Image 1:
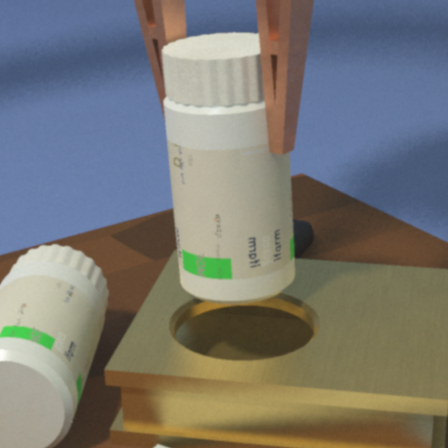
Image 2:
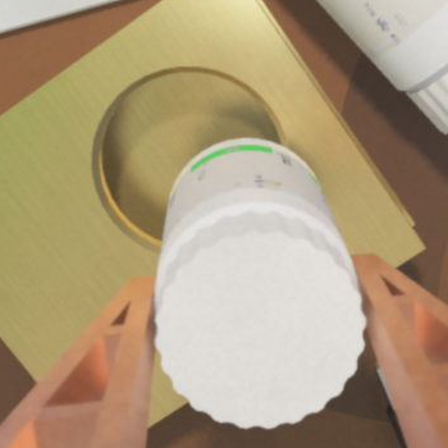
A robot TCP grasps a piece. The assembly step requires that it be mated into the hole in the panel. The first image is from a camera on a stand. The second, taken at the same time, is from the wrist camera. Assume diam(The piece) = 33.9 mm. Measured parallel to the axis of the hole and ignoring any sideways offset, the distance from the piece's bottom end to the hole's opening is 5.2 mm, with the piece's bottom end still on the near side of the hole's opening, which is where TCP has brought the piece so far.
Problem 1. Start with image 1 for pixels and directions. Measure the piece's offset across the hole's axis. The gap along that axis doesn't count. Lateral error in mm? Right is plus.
-1.6 mm
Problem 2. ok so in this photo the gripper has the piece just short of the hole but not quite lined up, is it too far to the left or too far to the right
too far to the left
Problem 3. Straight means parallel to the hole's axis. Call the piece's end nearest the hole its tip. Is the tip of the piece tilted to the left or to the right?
The tip is tilted to the right.
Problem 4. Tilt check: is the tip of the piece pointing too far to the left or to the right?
right
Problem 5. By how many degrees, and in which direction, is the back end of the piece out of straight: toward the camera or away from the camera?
2°, away from the camera
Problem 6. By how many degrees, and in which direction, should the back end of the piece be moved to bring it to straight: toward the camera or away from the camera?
2°, toward the camera
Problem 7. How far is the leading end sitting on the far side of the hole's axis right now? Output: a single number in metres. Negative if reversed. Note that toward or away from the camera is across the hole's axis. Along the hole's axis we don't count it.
0.0154
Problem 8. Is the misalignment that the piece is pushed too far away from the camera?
Yes
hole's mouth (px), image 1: (244, 322)
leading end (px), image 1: (238, 282)
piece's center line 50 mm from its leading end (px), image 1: (226, 117)
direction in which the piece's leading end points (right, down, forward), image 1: [0.06, 0.89, 0.46]
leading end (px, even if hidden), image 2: (246, 213)
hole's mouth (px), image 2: (190, 165)
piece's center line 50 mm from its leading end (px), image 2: (255, 289)
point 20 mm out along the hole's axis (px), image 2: (182, 187)
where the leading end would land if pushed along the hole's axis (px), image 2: (247, 207)
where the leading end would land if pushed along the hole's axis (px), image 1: (238, 298)
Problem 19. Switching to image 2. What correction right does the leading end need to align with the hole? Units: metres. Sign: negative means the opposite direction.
-0.0122
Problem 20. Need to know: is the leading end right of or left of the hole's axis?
right
